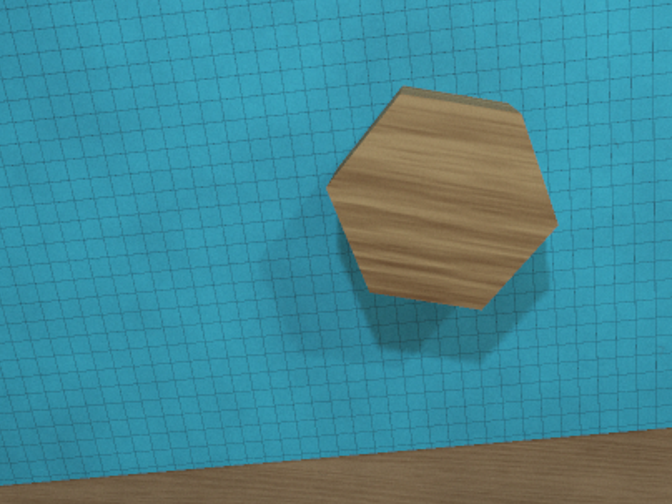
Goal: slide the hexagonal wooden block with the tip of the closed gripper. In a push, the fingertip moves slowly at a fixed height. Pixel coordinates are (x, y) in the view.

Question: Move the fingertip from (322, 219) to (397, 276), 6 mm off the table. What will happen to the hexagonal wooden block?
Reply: It slides, and turns counterclockwise by about 20° (seen from above).
